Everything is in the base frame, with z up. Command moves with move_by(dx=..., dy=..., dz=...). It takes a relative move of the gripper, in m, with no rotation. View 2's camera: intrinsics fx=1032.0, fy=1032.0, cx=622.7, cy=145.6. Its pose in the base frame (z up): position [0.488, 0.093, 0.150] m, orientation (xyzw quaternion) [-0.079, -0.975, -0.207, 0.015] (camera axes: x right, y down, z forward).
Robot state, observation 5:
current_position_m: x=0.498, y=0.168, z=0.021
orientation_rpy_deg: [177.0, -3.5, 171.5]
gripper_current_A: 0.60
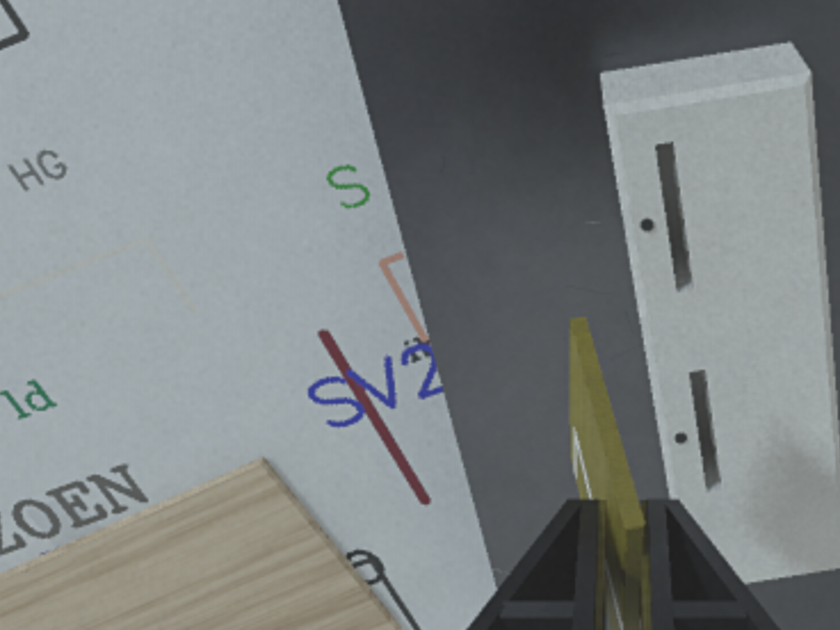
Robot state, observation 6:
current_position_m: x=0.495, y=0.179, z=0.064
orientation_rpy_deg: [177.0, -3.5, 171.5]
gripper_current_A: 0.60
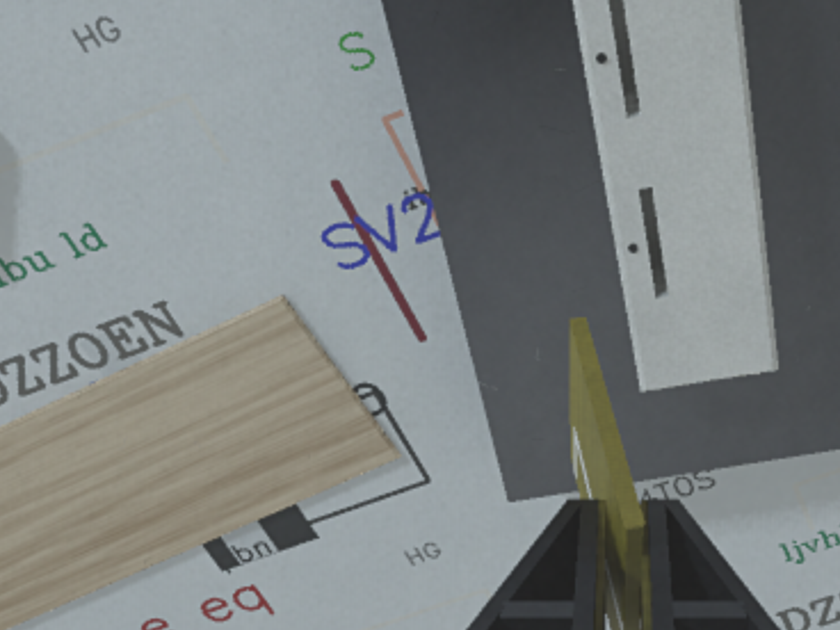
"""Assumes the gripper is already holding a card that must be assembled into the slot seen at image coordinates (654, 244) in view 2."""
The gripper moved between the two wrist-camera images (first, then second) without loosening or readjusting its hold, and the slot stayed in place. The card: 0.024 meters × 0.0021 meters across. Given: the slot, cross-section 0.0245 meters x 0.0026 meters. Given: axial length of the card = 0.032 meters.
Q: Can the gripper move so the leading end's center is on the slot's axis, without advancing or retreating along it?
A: move_by(dx=-0.014, dy=0.017, dz=0.000)

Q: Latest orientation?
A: [177.0, -3.5, 171.5]

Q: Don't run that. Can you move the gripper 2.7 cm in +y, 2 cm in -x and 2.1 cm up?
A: move_by(dx=-0.020, dy=0.027, dz=0.021)

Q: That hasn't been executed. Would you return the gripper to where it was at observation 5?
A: move_by(dx=0.003, dy=-0.011, dz=-0.043)
